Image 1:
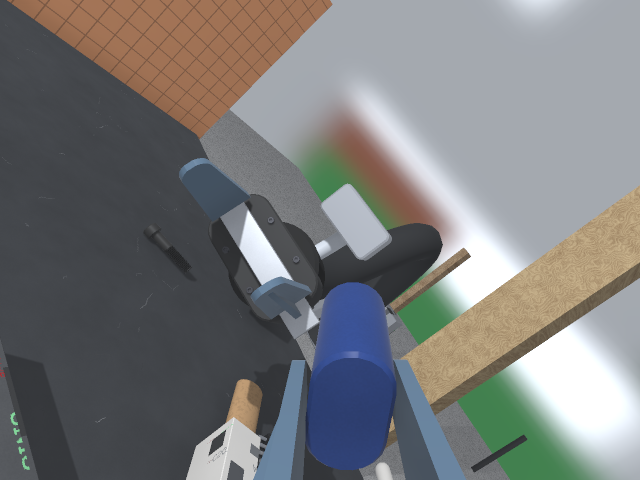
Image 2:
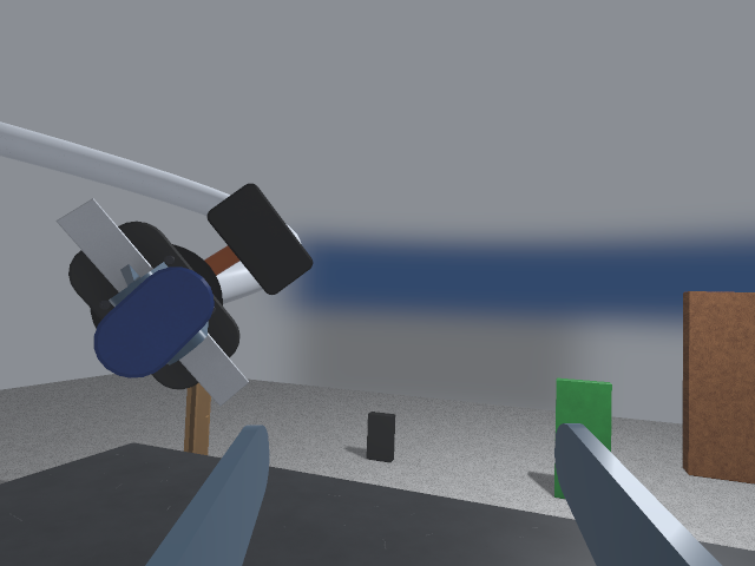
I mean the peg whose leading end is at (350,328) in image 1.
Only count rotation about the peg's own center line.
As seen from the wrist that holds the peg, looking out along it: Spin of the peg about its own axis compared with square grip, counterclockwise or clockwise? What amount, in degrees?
7.3° clockwise
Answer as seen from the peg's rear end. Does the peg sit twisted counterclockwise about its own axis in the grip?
no
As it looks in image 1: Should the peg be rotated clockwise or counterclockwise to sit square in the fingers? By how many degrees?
7.3° counterclockwise
